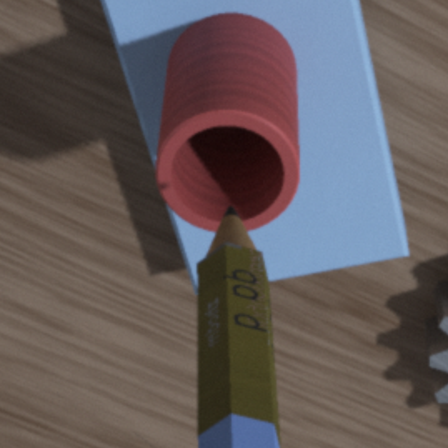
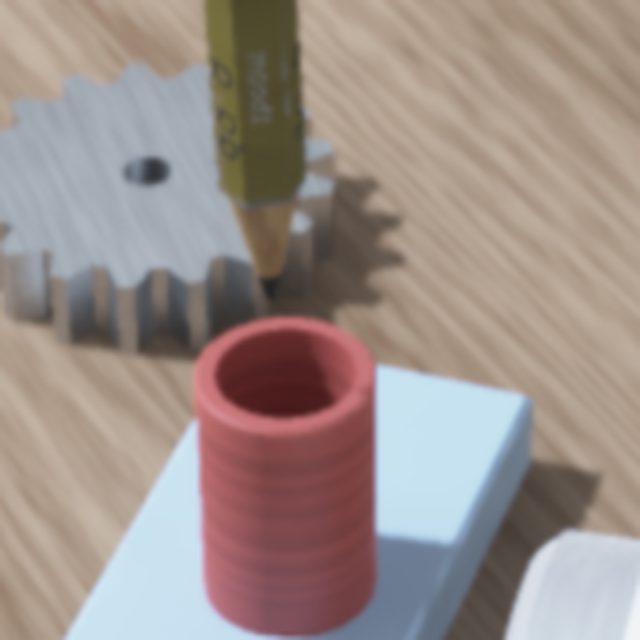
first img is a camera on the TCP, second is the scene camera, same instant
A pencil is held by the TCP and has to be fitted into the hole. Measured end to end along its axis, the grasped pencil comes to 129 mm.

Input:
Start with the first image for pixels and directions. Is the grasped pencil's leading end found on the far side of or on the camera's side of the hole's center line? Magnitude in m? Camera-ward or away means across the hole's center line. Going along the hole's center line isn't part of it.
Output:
0.0017 m to the camera's side
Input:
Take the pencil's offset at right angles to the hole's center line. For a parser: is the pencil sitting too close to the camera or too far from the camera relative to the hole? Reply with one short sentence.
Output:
It is too close to the camera.
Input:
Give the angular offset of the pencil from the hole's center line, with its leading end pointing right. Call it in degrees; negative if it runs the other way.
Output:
-2
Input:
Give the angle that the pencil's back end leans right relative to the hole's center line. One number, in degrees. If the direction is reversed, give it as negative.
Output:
2
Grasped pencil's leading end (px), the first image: x=230, y=208
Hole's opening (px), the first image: x=227, y=175
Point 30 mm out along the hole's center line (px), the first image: x=222, y=306
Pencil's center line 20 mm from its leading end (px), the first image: x=234, y=300
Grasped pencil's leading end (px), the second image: x=270, y=297
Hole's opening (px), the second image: x=285, y=373
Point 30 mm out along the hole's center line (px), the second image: x=281, y=140
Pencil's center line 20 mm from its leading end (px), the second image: x=259, y=137
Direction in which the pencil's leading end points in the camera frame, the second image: [0.09, 0.70, 0.71]
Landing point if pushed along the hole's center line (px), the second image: x=272, y=379
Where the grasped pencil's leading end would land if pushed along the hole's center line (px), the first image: x=232, y=164
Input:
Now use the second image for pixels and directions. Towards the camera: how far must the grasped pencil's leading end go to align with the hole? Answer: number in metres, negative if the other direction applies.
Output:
-0.0010
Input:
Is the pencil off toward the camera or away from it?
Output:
toward
